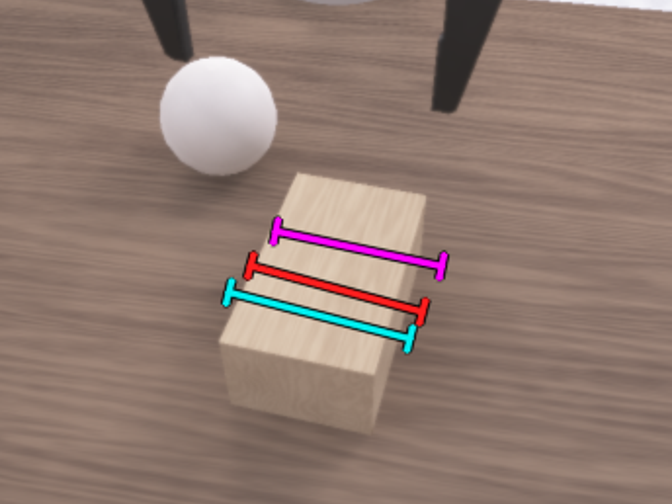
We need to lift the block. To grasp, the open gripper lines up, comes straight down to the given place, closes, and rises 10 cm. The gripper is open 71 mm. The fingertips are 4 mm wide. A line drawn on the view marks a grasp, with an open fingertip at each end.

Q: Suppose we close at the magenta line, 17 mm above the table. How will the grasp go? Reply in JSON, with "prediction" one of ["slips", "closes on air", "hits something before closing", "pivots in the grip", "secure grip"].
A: {"prediction": "secure grip"}
